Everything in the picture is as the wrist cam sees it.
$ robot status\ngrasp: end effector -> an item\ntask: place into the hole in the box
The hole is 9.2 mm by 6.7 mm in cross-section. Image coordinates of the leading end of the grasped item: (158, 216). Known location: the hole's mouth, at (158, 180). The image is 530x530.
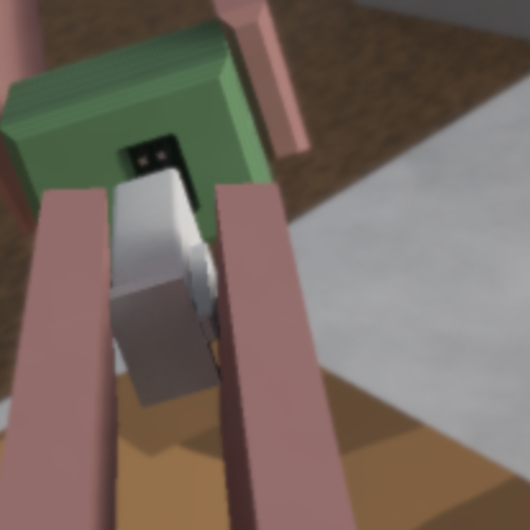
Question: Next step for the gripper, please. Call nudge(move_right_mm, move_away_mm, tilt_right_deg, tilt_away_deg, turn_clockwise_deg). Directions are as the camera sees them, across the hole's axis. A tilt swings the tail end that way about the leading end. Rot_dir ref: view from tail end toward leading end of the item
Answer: nudge(0.1, 0.0, 0, 0, 0)
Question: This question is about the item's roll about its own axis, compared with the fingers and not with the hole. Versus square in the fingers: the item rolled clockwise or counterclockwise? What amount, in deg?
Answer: counterclockwise, 16°
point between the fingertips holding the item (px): (164, 301)
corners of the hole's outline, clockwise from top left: (113, 150), (175, 131), (202, 210), (141, 228)
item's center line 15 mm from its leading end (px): (160, 282)
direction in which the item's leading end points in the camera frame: [-0.05, -0.41, 0.91]
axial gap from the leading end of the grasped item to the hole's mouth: 9 mm
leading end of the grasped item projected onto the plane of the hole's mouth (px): (157, 180)
